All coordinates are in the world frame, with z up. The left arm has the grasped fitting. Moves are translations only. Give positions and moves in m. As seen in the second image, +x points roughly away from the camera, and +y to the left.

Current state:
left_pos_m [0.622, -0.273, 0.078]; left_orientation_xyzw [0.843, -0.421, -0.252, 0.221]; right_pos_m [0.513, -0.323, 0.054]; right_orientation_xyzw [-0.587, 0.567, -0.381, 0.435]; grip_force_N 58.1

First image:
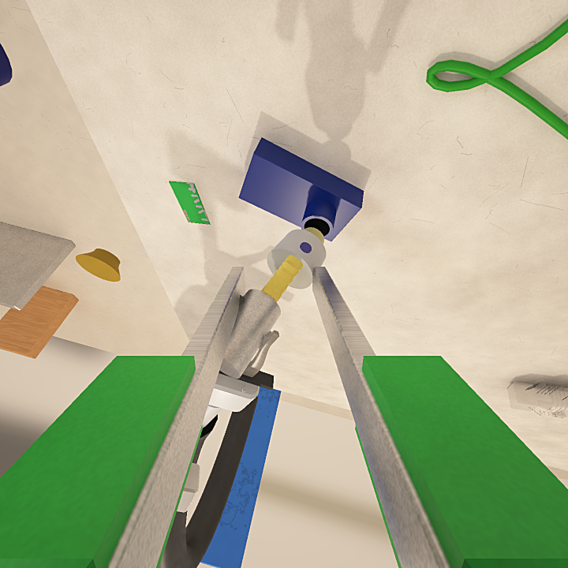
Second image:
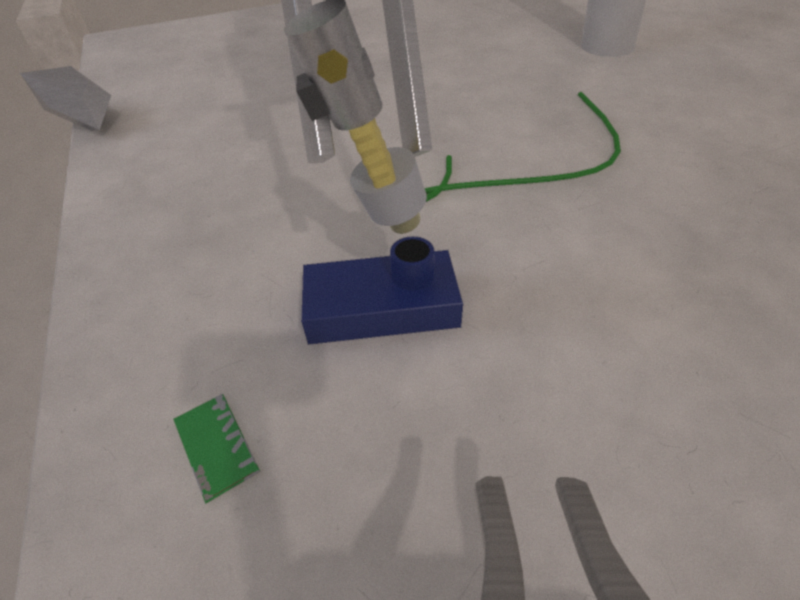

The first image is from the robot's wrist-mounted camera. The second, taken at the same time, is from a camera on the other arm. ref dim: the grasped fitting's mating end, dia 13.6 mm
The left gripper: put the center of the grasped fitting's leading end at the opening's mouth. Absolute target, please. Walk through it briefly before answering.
Now at [0.622, -0.273, 0.078]
Move by [-0.004, -0.003, -0.012]
x: 0.622 - 0.004 = 0.618
y: -0.273 - 0.003 = -0.276
z: 0.078 - 0.012 = 0.066
Answer: [0.618, -0.276, 0.066]
